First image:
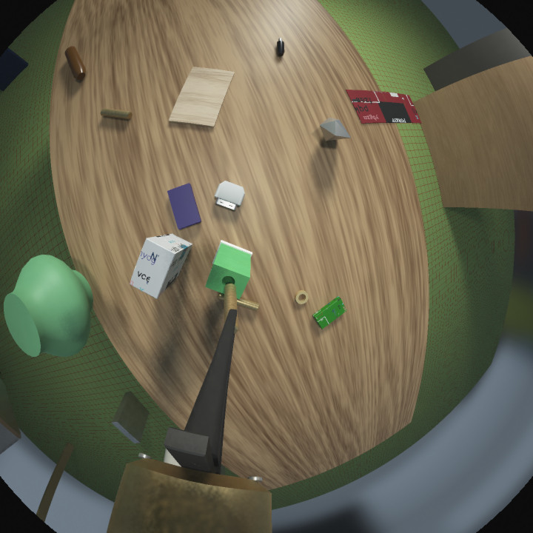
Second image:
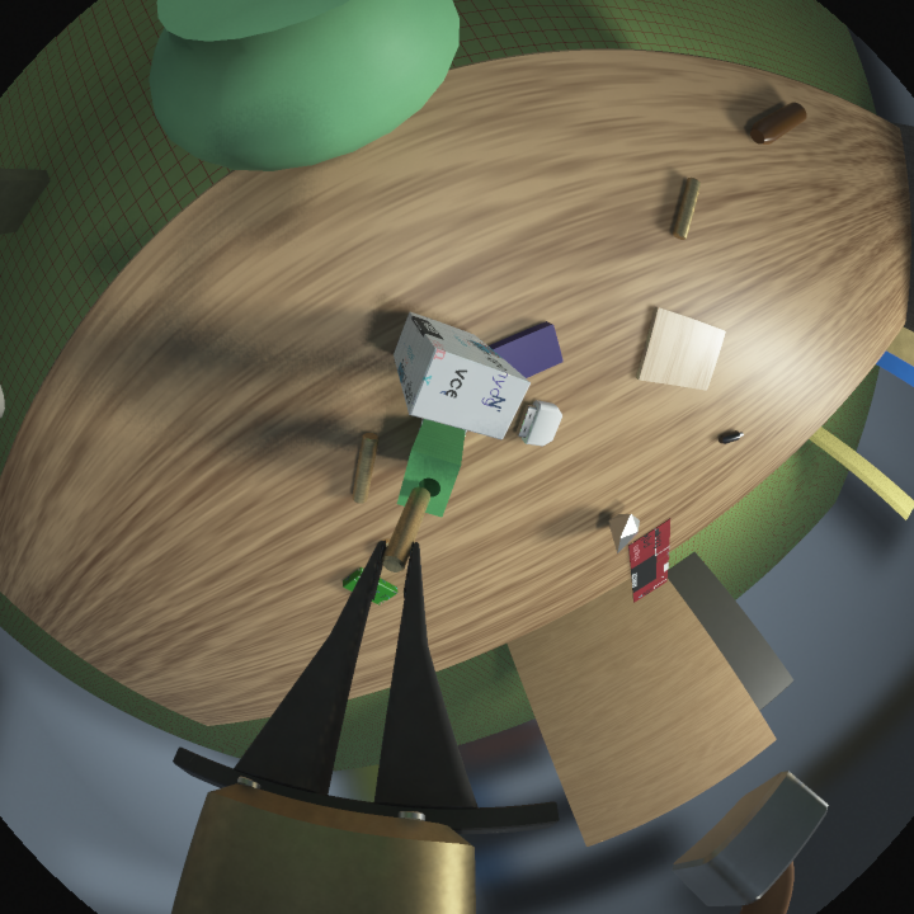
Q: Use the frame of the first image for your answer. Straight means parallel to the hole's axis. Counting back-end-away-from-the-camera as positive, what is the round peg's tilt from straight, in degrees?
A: 5.5 degrees
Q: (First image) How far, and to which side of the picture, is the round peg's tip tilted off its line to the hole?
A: 6.6° to the left
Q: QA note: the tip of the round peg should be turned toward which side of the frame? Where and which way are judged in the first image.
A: Right
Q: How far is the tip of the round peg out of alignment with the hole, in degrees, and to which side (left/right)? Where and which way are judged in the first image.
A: 6.6 degrees, left
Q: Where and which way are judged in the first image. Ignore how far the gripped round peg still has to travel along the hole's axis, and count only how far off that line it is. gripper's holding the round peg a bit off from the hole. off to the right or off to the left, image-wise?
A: to the right
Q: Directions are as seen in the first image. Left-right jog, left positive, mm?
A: 2 mm
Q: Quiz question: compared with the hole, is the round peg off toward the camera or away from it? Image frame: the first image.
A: Away from it
